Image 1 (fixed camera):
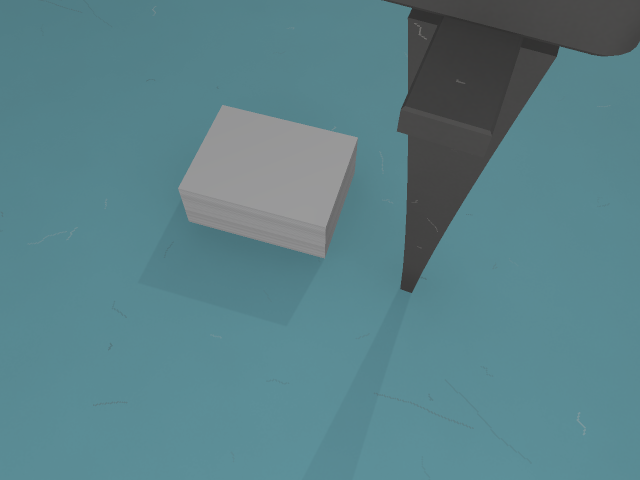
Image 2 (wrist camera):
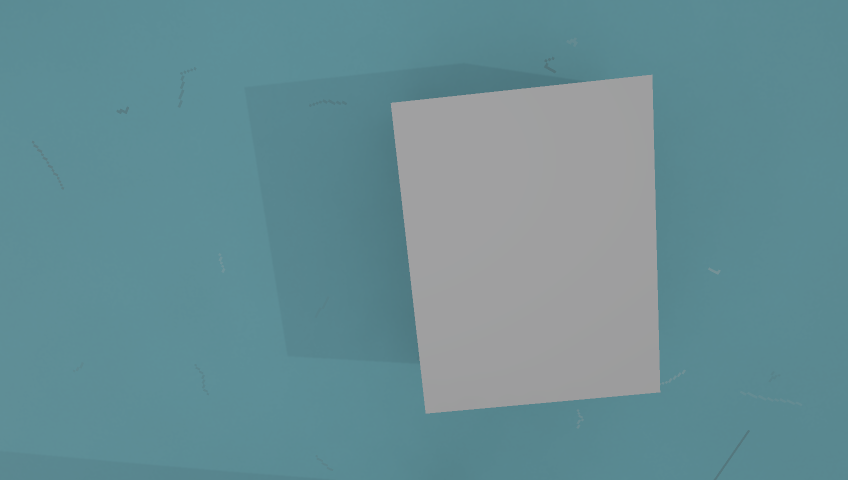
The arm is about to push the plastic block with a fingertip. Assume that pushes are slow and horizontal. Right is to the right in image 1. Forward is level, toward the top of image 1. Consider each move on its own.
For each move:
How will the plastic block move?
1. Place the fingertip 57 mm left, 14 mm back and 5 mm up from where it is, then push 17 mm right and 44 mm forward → It slides, and turns counterclockwise by about 30° (seen from above).
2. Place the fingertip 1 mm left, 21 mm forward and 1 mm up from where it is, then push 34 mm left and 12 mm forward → It slides along with almost no turn.
